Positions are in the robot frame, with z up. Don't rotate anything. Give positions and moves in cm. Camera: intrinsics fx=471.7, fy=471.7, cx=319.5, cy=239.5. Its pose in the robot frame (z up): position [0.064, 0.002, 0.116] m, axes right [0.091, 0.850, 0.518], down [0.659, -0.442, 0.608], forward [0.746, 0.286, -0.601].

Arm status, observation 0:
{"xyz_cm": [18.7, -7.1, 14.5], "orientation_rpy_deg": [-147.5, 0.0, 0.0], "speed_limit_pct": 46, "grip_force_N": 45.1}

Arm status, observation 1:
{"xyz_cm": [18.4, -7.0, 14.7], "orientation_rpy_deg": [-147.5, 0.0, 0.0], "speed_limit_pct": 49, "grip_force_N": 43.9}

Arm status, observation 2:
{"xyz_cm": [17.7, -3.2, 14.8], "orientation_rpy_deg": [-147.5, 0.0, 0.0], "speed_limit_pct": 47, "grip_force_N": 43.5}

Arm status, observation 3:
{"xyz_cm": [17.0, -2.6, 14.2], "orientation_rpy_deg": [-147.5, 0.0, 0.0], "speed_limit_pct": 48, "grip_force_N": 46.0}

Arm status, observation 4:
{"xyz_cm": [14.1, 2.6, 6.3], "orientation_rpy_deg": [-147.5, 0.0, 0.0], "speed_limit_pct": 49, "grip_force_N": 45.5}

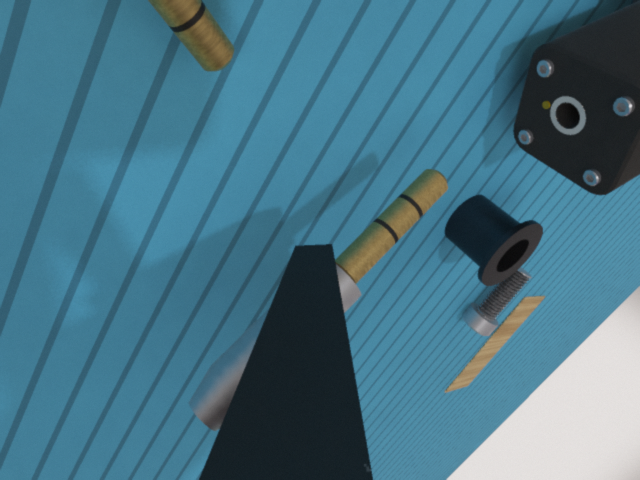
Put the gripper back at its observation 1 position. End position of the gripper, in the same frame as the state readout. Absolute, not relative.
[18.4, -7.0, 14.7]
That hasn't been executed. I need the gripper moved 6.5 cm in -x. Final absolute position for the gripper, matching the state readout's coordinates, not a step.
[7.6, 2.6, 6.3]
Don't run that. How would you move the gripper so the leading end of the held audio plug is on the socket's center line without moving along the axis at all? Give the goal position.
[14.4, 2.6, 6.2]
